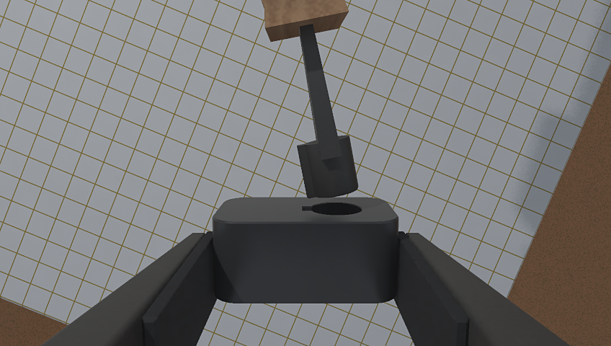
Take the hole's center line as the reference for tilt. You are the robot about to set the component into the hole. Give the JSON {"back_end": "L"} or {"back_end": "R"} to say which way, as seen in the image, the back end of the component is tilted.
{"back_end": "L"}
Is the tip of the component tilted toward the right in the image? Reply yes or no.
yes
